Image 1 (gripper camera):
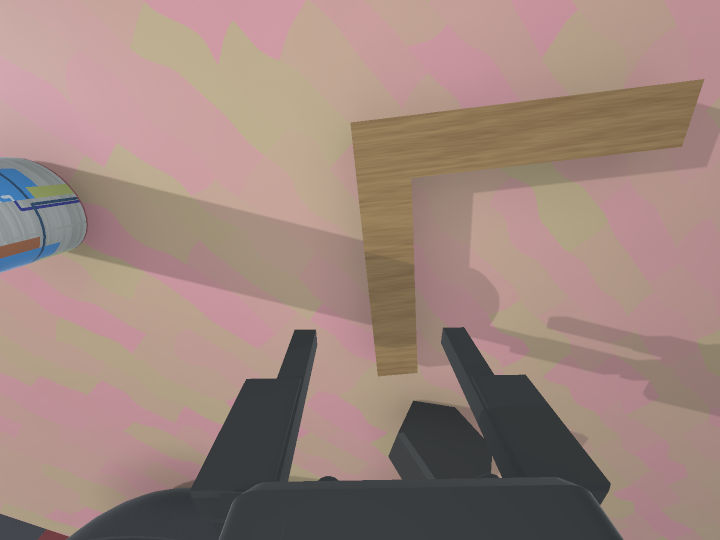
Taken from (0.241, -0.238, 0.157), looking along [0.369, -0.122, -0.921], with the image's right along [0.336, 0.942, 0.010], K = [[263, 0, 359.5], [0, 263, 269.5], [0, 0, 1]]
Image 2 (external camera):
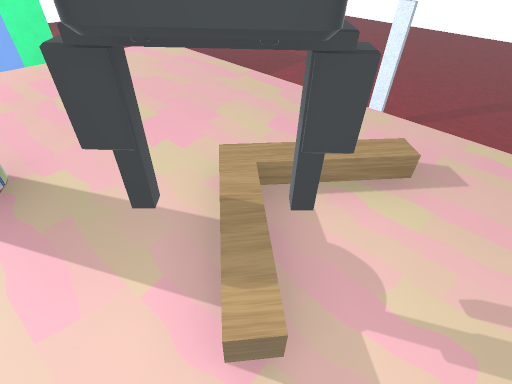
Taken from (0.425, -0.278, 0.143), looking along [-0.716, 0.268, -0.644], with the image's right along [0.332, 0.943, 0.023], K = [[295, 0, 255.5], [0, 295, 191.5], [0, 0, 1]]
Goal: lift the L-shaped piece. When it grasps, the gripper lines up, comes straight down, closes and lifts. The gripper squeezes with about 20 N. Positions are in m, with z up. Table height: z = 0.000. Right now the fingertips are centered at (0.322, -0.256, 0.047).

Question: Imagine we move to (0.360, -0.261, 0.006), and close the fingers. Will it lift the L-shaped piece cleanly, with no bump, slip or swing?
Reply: Yes.

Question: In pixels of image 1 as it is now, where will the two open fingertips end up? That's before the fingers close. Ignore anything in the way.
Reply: (339, 343) and (428, 341)

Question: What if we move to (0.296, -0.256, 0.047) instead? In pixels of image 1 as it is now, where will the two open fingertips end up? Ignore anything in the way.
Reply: (295, 292) and (428, 290)
